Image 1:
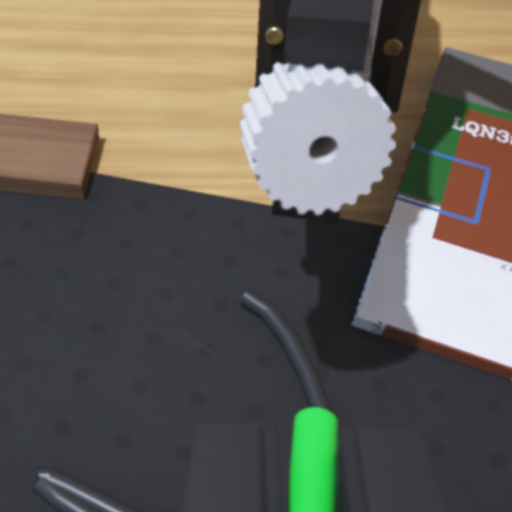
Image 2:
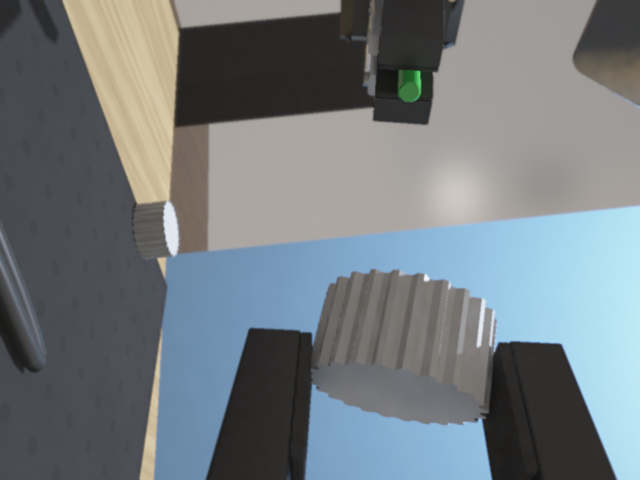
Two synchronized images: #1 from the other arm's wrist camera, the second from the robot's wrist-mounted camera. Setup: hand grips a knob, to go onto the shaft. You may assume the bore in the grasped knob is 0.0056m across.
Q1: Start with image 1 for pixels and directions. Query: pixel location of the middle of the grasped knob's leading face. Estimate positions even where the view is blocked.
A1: [323, 149]
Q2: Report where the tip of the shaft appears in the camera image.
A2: [316, 419]
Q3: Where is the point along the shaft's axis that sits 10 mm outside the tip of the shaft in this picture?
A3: [319, 361]
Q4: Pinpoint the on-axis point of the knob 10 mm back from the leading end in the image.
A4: [312, 128]
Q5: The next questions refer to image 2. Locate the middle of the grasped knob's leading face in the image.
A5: [408, 310]
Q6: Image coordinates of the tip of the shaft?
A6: [409, 92]
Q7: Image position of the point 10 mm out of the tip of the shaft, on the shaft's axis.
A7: [409, 116]
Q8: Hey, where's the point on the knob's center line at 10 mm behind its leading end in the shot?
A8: [398, 369]
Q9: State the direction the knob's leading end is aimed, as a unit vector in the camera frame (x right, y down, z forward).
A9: [0.23, -0.85, 0.48]
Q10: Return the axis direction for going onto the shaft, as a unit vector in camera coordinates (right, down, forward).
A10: [0.11, -0.71, 0.69]
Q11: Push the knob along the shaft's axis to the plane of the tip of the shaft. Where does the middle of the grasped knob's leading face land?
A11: [408, 98]
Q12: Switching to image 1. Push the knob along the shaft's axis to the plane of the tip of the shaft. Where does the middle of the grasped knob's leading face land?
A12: [303, 417]
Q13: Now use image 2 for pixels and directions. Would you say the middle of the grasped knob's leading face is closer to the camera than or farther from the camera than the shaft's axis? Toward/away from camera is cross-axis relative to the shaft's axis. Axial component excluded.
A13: Farther
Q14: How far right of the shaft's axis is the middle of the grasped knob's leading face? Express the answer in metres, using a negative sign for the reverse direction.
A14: -0.0001
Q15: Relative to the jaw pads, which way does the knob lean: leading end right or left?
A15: Right
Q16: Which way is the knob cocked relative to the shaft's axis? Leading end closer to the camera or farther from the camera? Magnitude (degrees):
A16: 14° closer
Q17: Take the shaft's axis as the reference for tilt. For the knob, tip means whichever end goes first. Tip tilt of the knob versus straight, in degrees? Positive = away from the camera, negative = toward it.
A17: -14°
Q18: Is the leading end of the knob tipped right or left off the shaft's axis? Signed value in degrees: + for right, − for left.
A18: +9
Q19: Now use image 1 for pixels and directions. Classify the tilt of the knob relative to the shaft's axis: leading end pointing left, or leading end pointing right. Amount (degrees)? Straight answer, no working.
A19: 15° right
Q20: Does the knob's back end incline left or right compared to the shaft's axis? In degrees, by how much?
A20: 15° left
